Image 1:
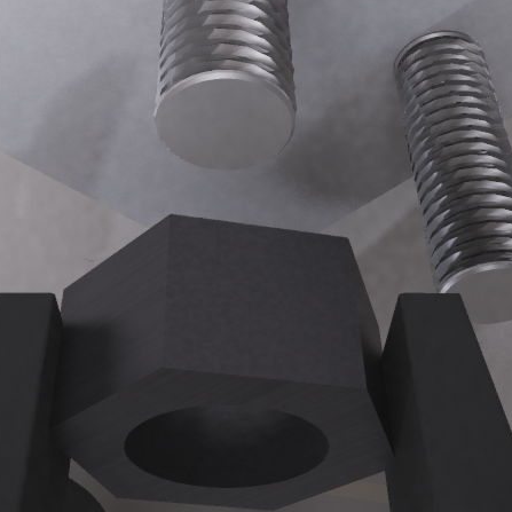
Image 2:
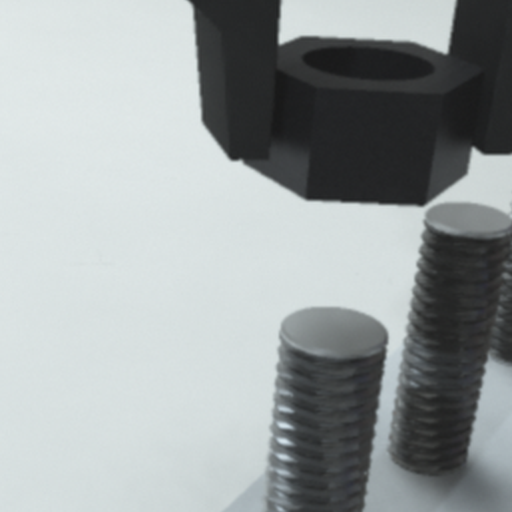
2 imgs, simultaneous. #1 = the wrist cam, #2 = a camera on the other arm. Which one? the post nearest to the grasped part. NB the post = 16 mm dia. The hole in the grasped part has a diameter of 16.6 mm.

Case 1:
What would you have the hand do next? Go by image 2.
It's lined up and straight, so guide it straight on.
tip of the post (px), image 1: (225, 127)
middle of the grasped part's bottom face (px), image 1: (225, 305)
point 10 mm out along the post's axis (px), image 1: (225, 198)
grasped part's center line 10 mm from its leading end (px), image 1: (226, 408)
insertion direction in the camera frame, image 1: [0.01, -0.76, 0.65]
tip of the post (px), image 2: (334, 327)
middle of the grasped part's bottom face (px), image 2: (354, 170)
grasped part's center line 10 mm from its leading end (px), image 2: (364, 92)
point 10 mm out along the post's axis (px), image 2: (343, 260)
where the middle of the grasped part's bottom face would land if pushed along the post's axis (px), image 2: (335, 328)
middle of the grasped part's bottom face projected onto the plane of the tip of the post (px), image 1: (225, 127)
